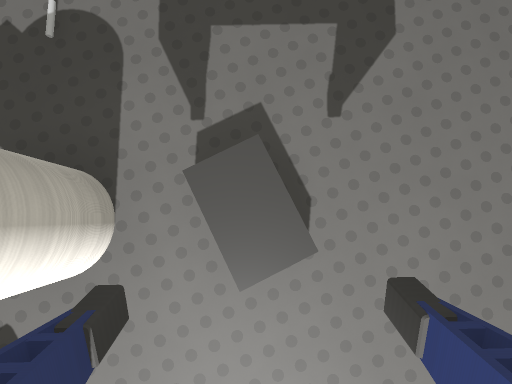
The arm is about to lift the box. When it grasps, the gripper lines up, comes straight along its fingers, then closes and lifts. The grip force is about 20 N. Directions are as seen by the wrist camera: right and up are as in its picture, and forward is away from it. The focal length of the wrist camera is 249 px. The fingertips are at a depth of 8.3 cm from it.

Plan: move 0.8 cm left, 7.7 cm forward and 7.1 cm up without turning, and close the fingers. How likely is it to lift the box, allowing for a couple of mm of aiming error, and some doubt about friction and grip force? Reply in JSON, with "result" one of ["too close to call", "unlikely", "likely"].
{"result": "unlikely"}

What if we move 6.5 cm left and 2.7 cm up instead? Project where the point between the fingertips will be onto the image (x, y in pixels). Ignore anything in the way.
(62, 218)

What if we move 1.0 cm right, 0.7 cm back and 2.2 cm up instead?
(288, 236)

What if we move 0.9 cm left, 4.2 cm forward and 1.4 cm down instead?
(238, 290)

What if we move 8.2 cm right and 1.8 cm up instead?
(501, 243)
